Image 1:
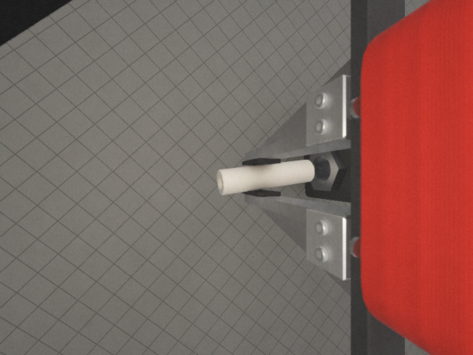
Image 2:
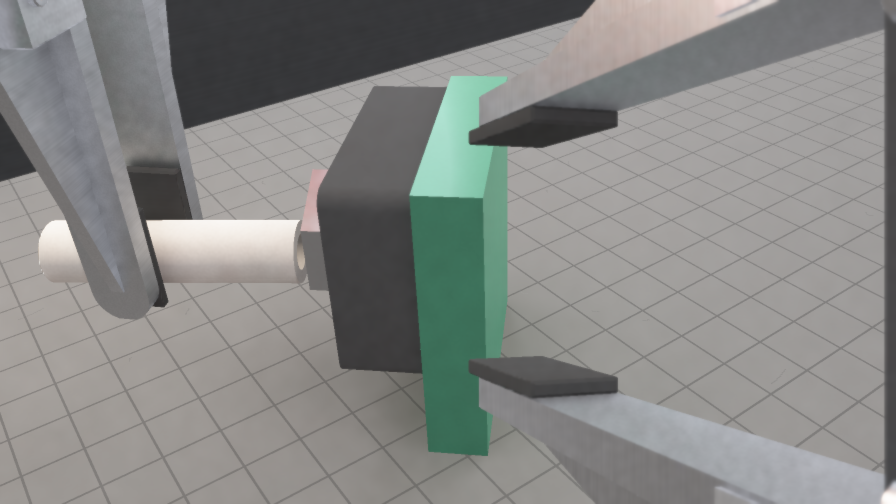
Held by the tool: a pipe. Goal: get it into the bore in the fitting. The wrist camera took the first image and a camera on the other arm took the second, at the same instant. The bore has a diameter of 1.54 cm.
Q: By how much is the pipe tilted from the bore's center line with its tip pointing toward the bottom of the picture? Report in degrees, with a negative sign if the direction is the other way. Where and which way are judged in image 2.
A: -2
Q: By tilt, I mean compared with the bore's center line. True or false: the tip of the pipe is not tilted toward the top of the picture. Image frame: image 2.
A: False
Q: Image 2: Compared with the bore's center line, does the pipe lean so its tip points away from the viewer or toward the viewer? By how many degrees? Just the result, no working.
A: away, 4 degrees
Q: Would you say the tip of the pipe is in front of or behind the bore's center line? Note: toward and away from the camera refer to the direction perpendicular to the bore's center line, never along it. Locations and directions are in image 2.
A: behind
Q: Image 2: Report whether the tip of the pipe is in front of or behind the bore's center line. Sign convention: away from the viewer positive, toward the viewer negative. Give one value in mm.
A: 3.3
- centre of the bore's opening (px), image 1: [320, 169]
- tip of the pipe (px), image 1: [307, 170]
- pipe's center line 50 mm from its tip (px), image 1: [236, 180]
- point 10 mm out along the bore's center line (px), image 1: [307, 170]
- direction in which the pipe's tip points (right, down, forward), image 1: [0.94, -0.12, 0.31]
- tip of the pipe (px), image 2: [301, 251]
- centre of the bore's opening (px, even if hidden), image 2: [321, 228]
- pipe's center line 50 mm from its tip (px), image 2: [95, 251]
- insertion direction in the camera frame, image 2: [0.99, 0.04, -0.13]
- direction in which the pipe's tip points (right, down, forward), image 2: [1.00, 0.00, -0.07]
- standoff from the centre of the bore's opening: 5.5 mm
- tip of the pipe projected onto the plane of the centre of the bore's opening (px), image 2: [324, 252]
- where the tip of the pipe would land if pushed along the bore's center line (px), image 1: [314, 170]
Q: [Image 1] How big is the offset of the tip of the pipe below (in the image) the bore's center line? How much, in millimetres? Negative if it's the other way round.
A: 0.2
